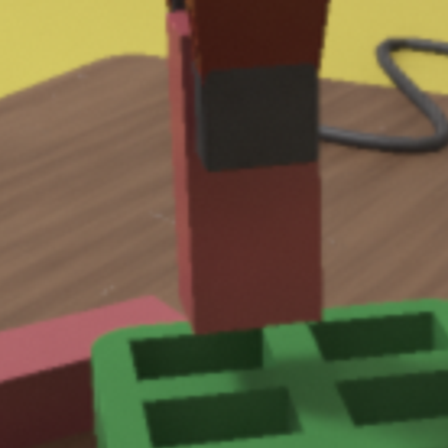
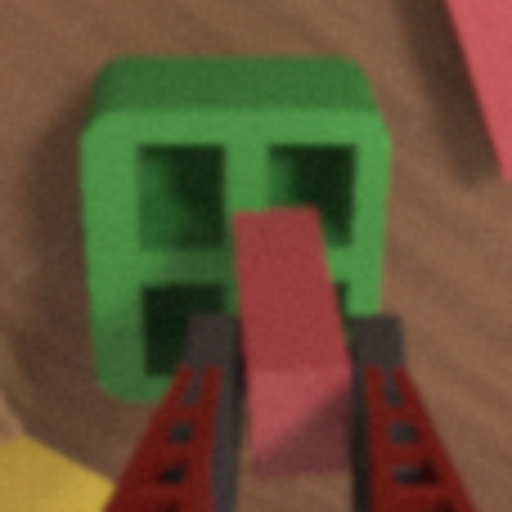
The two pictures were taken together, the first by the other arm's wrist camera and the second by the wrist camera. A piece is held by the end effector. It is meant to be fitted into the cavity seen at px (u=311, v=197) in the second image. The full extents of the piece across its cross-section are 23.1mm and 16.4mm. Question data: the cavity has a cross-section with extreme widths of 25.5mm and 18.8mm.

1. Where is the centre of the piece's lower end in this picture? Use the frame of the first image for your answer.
[250, 310]
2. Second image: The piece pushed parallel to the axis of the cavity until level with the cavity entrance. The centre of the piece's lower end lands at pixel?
[272, 231]
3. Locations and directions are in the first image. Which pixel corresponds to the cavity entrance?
[202, 353]
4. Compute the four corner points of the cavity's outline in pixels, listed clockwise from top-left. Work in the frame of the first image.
[128, 339], [262, 327], [278, 366], [137, 381]
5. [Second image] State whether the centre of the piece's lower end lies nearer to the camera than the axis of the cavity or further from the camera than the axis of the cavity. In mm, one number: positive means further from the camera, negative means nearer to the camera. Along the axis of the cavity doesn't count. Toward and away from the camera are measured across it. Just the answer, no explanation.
6.6
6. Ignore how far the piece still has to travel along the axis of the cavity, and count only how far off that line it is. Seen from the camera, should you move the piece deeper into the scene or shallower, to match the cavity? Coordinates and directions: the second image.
Shallower
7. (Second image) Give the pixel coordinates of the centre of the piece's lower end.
[275, 258]
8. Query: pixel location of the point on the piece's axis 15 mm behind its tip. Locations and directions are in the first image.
[247, 233]
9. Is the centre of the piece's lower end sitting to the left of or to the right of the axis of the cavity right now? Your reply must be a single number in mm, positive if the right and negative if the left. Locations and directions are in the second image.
-9.4
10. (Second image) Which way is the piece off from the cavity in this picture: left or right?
left
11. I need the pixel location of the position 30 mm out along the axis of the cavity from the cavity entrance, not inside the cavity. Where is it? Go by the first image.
[195, 201]
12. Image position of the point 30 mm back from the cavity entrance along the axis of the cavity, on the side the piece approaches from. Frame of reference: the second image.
[326, 272]
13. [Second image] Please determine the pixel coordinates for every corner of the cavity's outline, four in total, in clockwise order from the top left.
[267, 143], [358, 142], [351, 248], [265, 249]
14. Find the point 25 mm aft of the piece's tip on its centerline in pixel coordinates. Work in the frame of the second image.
[285, 327]
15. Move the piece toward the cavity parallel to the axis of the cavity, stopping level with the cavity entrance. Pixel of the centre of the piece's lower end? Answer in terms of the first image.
[252, 366]
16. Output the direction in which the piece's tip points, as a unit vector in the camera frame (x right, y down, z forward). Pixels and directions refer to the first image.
[-0.03, 0.94, 0.35]
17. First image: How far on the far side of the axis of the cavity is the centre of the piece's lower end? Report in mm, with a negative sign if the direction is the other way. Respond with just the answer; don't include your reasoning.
-7.0
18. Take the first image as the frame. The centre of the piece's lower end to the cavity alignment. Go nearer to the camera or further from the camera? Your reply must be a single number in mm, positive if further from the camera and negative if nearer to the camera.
7.0
